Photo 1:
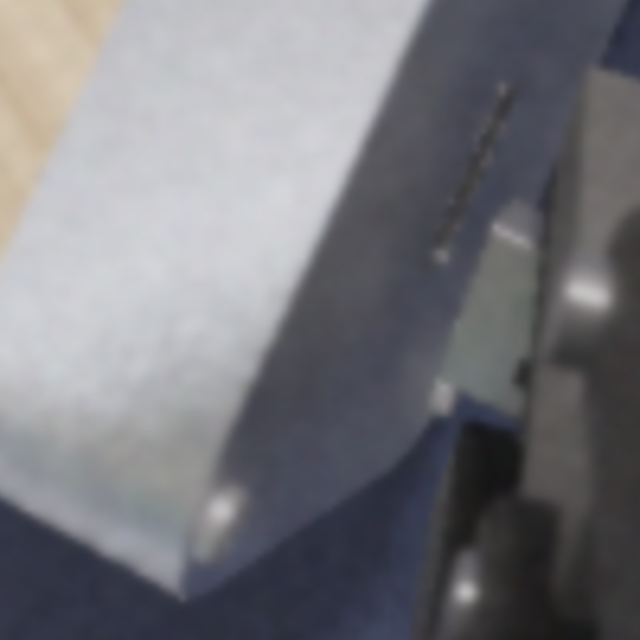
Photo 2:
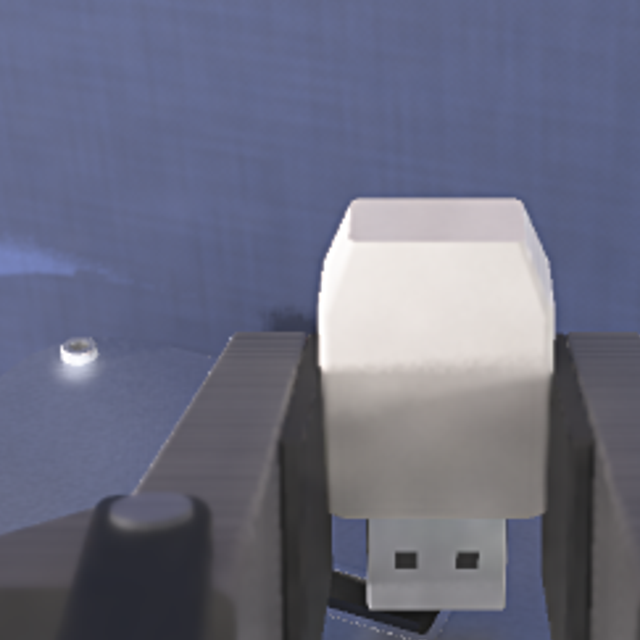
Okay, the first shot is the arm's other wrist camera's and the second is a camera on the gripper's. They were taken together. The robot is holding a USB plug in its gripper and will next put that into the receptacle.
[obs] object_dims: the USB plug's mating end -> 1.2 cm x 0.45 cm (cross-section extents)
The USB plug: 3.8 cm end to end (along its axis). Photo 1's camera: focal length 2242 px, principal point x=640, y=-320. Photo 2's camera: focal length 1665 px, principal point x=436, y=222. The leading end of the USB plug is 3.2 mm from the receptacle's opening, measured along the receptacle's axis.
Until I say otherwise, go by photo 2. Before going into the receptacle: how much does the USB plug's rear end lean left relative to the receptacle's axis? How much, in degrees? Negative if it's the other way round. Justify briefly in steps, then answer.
Tip at x=436, y=594
30 mm back along its center line: x=436, y=304
If it were straight, that would be at x=442, y=304
The difference has a component of 5.7 px left
At about 12.5 px/mm, that's 5.7 / 12.5 = 0.5 mm
Its rear end leans asin(0.5 / 30) = 1° that way, so its tip points right
=> 1
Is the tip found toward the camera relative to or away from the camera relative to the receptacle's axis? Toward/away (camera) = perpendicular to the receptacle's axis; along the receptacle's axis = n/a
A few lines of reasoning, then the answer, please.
Photo 2: tip at x=436, y=594, receptacle at x=372, y=600
Photo 1: tip at x=474, y=288, receptacle at x=472, y=175
Let g be the gap along the axis, d the offset away from photo 2's camera, and s the offset to the right in photo 2
s ≈ 5.7 mm
In photo 2 it looks 0.5 mm out along the axis: 0.75 g + 0.66 d - 0.02 s = 0.5
In photo 1 it looks 3.3 mm out along the axis: 0.98 g + 0.16 d + 0.09 s = 3.3
Solving: g = 3.3 mm, d = -2.8 mm
=> toward
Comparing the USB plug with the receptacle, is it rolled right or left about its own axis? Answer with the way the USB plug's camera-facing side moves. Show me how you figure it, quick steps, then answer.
Across its tip, its midline runs from x=368, y=594 to x=504, y=594
Matched to the receptacle, that would run from x=374, y=577 to x=500, y=611
So it's rolled about 22° right
=> right
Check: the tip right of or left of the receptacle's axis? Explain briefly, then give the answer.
Tip at x=436, y=594, receptacle at x=372, y=600
Gap along the axis ≈ 3.2 mm
Pushed straight in, it lands at x=436, y=622
Its miss has a component of 63.3 px right
Scale that way ≈ 11.09 px/mm
Offset = 63.3 / 11.09 = 5.7 mm
=> right
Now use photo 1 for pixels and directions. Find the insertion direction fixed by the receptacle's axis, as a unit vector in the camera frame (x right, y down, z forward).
[-0.90, -0.39, 0.20]
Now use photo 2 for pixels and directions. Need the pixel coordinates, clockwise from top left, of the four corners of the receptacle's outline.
x=322, y=567, x=446, y=602, x=425, y=636, x=299, y=599
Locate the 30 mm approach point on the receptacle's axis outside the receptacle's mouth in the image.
x=371, y=320
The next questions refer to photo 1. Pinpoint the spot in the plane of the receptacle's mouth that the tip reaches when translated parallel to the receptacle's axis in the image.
x=430, y=266
